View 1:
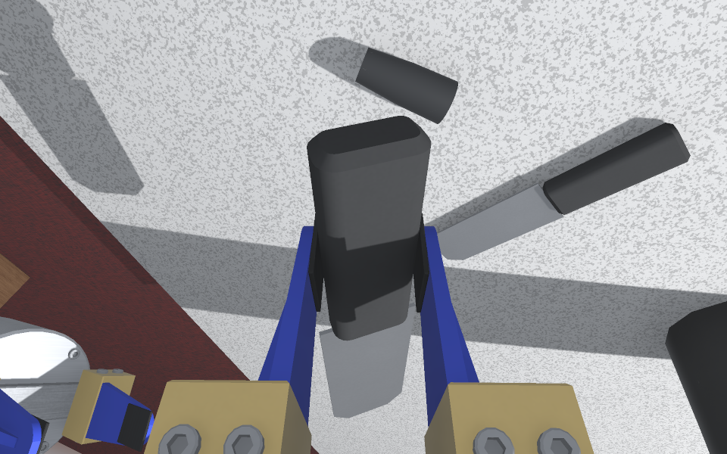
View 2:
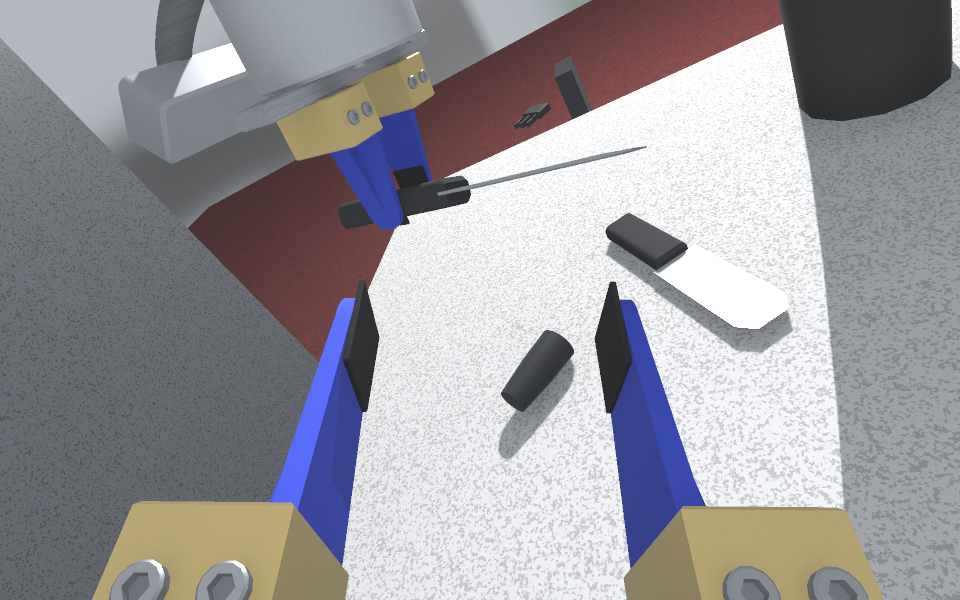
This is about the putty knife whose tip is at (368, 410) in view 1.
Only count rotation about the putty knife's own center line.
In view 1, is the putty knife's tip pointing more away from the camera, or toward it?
away
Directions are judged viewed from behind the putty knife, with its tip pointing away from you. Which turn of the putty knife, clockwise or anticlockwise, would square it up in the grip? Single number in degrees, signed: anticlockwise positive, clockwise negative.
-20
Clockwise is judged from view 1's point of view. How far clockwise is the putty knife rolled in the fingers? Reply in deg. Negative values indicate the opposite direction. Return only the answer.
-20
